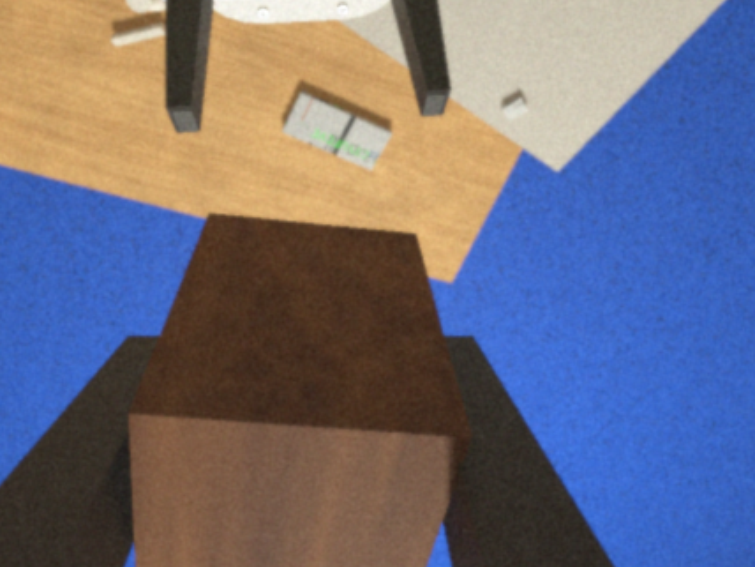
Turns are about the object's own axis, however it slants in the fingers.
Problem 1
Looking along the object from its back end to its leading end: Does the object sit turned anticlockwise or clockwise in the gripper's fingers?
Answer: Clockwise
